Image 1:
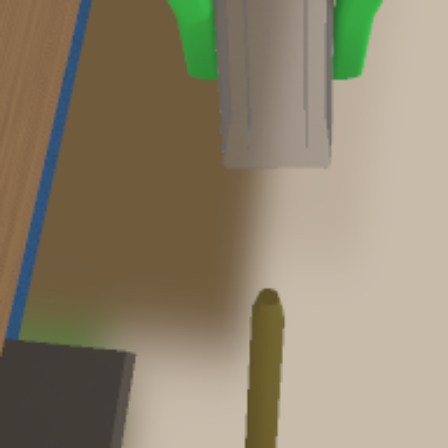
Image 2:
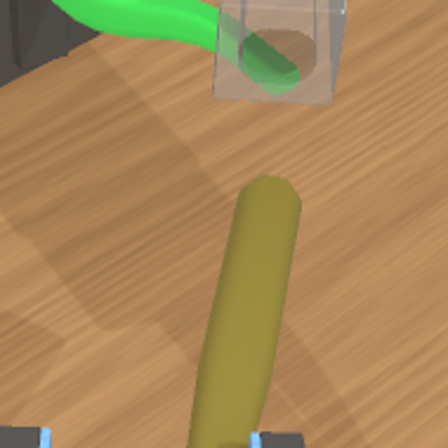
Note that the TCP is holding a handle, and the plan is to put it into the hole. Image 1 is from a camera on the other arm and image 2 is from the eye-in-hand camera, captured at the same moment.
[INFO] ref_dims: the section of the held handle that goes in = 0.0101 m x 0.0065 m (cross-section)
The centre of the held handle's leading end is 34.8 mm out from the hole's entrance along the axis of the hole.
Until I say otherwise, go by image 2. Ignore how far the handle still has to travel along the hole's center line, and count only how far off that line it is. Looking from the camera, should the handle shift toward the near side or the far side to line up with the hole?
Near side
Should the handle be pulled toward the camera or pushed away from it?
pulled
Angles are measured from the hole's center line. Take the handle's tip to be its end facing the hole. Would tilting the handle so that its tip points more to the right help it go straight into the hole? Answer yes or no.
no
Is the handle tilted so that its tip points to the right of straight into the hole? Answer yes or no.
yes
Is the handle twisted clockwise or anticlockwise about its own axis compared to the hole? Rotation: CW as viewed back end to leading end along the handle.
clockwise
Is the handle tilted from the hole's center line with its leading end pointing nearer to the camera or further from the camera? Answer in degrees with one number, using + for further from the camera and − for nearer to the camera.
-4
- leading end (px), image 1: (268,296)
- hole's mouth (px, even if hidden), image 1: (277,141)
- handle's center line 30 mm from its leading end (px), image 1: (262,419)
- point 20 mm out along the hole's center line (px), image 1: (279,234)
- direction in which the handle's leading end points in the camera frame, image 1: [0.05, -0.96, -0.29]
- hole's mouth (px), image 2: (277,57)
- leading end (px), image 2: (273,186)
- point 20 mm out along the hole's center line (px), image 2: (275,120)
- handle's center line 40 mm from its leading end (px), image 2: (234,375)
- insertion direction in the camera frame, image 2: [0.12, -0.74, 0.66]
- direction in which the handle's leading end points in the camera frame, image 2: [0.22, -0.77, 0.60]
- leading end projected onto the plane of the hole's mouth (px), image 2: (275,70)
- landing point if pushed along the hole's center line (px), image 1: (264,141)
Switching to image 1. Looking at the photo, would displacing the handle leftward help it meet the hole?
No
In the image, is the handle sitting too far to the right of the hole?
No
